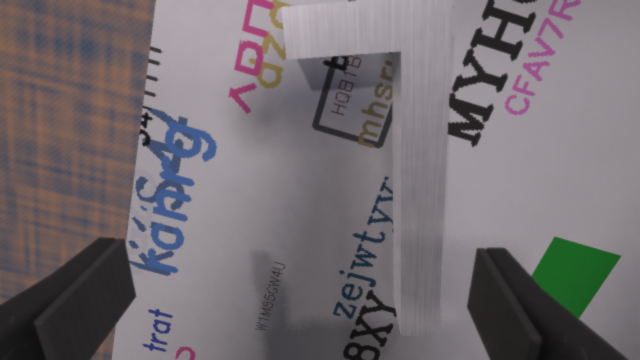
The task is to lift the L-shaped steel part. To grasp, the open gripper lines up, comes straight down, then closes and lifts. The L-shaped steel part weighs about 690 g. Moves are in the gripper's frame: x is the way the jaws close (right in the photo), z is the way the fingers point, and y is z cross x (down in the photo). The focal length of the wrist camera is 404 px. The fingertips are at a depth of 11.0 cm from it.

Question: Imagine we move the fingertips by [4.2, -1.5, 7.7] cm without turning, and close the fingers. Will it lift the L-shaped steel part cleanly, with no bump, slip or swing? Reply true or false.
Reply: true

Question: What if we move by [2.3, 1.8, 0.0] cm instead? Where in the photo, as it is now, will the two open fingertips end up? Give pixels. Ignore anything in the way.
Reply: [218, 322] and [544, 333]

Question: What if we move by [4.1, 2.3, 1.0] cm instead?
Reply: [285, 315] and [586, 325]

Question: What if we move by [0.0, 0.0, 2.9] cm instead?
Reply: [172, 219] and [444, 225]
